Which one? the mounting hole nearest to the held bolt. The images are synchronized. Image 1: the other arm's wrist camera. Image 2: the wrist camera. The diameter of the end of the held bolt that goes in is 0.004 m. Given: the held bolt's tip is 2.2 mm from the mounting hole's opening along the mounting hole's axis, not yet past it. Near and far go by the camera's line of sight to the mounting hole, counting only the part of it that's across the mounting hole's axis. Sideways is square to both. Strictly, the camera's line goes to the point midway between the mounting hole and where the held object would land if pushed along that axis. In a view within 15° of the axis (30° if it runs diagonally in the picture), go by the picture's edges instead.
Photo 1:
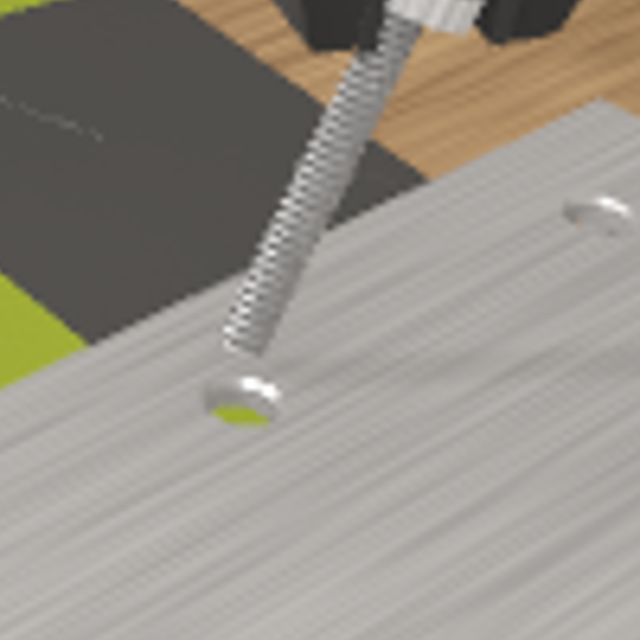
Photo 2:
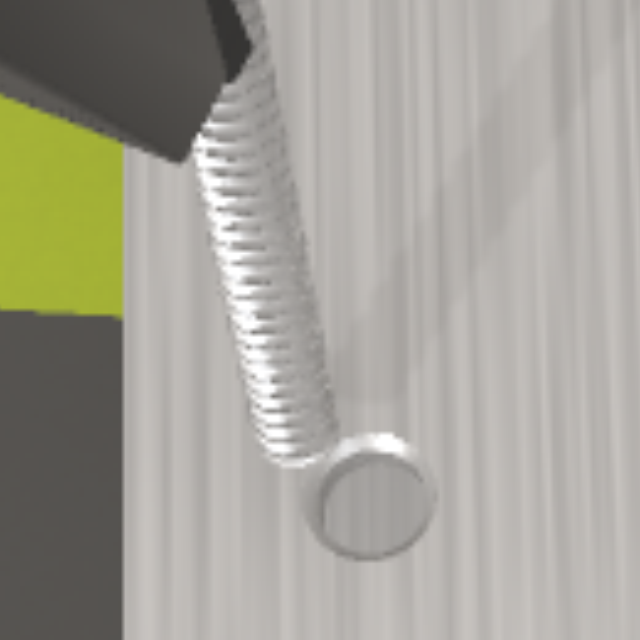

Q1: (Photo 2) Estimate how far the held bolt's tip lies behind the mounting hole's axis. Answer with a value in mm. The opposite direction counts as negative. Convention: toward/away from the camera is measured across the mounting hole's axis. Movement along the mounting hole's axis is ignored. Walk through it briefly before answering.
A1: Photo 2: bottom at (298, 438), mounting hole at (369, 497)
Photo 1: bottom at (239, 347), mounting hole at (243, 401)
Let g be the gap along the axis, d the offset away from photo 2's camera, and s the offset to the right in photo 2
s ≈ -1.7 mm
In photo 2 it looks 3.7 mm out along the axis: 0.39 g + 0.92 d + 0.02 s = 3.7
In photo 1 it looks 3.7 mm out along the axis: 0.83 g + 0.55 d - 0.1 s = 3.7
Solving: g = 2.2 mm, d = 3.1 mm
Final answer: +3.1
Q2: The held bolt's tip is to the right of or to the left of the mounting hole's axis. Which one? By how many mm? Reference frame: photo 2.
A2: 1.7 mm left
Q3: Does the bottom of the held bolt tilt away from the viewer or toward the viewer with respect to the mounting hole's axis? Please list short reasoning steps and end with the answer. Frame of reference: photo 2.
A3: If it were straight, the held bolt would be seen about 25° from end-on
It's seen about 44° from end-on
Its rear end leans 44 - 25 = 19° away from the viewer, so its bottom points toward the viewer
Final answer: toward
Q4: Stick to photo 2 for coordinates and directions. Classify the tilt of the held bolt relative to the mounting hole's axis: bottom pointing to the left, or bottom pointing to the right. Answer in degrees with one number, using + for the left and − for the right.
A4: +11
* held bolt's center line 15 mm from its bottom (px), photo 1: (327, 167)
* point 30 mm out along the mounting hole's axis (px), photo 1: (314, 42)
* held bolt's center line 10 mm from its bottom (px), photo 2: (264, 274)
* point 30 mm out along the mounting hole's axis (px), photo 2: (217, 184)
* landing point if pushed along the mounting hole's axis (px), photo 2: (308, 457)
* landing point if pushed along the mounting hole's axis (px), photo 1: (234, 372)
